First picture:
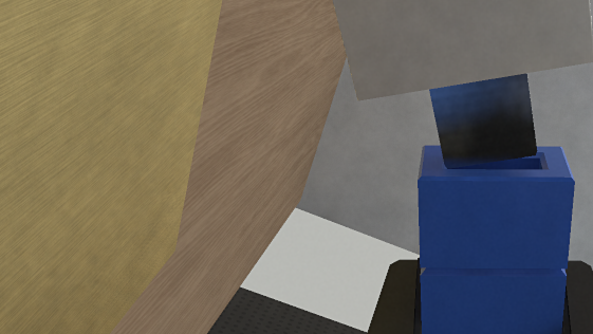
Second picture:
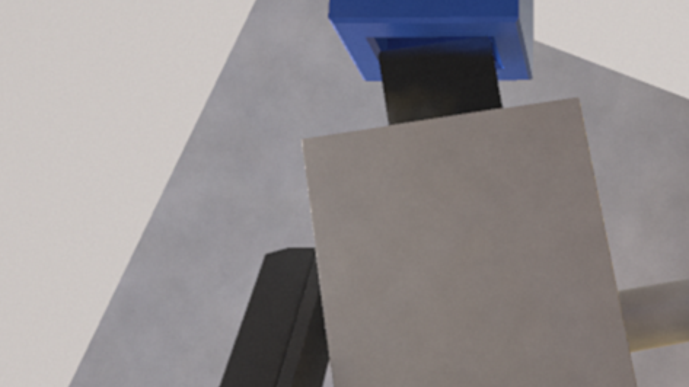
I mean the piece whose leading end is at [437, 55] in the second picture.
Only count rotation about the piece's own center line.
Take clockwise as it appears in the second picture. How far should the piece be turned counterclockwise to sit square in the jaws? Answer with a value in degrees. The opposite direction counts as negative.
0.0
